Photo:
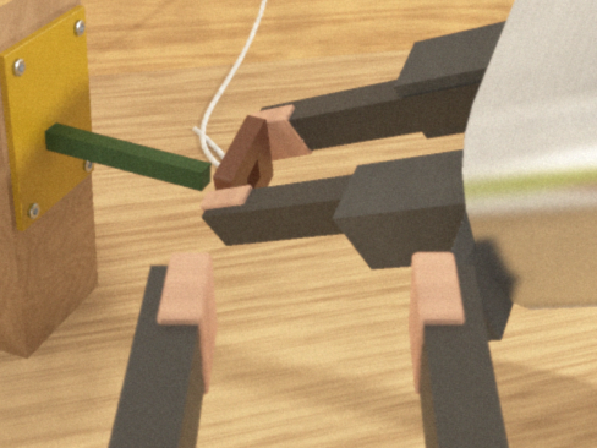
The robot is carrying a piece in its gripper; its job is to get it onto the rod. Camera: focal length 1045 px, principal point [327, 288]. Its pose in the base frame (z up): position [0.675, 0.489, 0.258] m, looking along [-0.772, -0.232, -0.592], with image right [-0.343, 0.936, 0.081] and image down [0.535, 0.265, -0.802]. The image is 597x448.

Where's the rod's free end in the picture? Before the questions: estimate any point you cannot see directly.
[206, 177]
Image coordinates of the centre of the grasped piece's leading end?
[235, 173]
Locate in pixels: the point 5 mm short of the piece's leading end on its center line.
[249, 177]
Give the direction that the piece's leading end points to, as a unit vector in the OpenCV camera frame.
[-0.94, -0.27, 0.23]
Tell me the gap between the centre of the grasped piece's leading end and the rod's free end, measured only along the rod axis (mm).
10.2 mm
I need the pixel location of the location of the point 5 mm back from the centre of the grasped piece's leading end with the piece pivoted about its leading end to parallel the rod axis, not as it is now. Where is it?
[249, 177]
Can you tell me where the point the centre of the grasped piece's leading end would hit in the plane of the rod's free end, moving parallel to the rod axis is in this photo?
[206, 165]
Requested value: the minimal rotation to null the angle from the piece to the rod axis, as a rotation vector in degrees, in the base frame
[0, 0, 0]
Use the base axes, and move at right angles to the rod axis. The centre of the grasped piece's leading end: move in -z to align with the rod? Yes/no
yes
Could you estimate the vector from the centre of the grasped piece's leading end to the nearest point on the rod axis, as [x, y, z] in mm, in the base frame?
[-0.1, 0.0, -4.4]
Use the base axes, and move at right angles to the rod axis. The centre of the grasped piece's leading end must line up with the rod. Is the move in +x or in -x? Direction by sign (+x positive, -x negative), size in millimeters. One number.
-0.1
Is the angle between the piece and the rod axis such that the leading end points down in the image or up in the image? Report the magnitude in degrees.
0°
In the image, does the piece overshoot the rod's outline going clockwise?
No.
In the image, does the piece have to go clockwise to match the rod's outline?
Yes.
